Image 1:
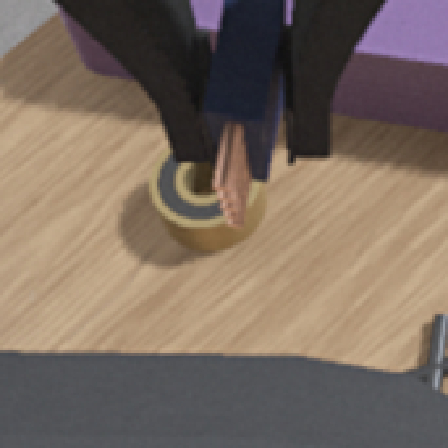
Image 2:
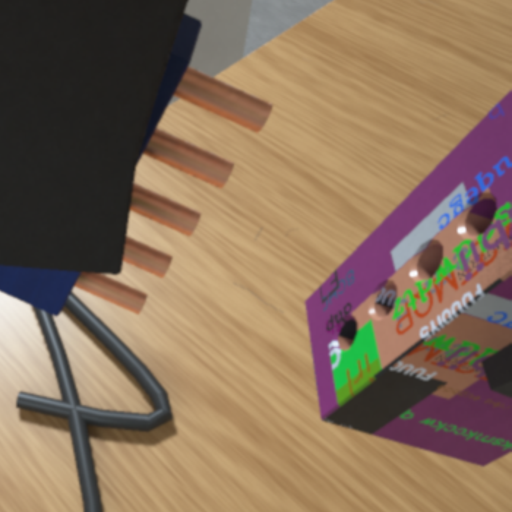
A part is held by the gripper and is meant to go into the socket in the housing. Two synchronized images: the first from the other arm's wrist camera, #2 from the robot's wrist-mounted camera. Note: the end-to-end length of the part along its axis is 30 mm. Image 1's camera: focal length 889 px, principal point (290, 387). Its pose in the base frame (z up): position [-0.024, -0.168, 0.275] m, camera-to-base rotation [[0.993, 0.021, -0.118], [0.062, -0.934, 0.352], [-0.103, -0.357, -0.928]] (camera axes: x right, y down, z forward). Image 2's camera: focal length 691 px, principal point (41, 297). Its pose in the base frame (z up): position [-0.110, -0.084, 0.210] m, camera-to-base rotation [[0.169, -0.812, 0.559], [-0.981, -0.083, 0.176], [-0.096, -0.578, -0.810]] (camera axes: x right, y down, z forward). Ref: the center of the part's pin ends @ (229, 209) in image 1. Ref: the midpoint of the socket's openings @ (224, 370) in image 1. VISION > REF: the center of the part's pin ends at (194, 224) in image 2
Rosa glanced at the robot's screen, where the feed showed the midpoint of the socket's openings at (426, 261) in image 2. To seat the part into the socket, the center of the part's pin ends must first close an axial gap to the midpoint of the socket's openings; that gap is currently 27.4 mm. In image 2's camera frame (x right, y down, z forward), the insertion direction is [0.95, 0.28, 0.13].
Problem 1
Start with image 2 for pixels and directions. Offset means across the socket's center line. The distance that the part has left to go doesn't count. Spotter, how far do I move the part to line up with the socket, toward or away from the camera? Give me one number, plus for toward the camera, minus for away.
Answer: +3.3 mm
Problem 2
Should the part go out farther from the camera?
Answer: No
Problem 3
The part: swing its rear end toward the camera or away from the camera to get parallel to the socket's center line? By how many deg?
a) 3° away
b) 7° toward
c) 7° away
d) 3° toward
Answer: b
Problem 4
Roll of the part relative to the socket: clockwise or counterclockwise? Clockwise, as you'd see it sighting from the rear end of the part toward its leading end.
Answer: Counterclockwise
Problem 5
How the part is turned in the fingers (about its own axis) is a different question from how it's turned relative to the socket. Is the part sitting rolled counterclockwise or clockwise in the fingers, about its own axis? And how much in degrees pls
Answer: Counterclockwise, 3°
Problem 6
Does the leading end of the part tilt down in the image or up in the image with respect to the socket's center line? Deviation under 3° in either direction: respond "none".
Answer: Down
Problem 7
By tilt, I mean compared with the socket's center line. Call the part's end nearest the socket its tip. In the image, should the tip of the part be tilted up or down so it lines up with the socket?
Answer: up
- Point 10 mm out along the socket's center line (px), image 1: (225, 309)
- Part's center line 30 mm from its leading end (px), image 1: (261, 35)
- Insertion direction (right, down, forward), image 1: [-0.01, 1.00, 0.00]
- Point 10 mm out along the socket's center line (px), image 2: (351, 236)
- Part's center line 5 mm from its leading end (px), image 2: (156, 207)
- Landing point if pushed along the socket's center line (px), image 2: (396, 288)
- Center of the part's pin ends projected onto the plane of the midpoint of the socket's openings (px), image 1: (227, 371)
